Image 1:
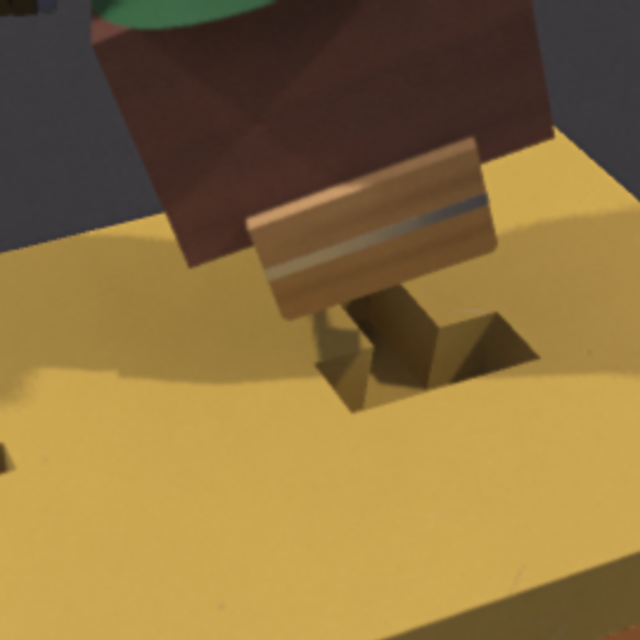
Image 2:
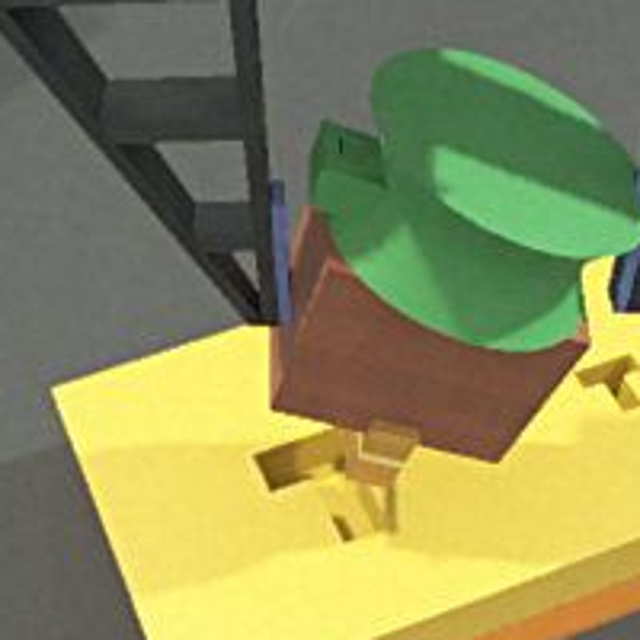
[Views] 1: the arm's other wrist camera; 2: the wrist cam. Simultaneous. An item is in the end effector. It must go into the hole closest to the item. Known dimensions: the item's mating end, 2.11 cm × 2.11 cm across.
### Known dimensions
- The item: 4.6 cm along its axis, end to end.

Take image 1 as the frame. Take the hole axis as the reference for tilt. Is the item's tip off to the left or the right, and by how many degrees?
The right, 21°
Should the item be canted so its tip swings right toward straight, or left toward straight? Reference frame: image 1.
Left
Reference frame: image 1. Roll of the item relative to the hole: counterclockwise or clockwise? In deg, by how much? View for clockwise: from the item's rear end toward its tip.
Clockwise, 21°
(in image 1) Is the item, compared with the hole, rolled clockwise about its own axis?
Yes
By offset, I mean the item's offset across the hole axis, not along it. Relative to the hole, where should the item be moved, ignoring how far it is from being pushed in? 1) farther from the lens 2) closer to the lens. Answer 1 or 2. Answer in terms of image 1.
1
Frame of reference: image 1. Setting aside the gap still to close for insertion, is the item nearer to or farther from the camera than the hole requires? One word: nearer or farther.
nearer
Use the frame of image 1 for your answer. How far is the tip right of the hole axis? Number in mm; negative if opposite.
-3.6
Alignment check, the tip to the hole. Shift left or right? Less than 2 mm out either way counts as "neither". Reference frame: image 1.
Right
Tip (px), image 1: [374, 227]
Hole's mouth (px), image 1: [394, 322]
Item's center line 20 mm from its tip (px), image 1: [320, 48]
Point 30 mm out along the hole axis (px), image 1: [442, 52]
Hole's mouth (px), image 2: [340, 483]
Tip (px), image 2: [363, 429]
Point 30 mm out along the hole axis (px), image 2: [334, 335]
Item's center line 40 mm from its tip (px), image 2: [492, 197]
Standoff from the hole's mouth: 12.0 mm
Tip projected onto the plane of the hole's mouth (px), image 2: [363, 481]
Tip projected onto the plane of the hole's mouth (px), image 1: [359, 324]
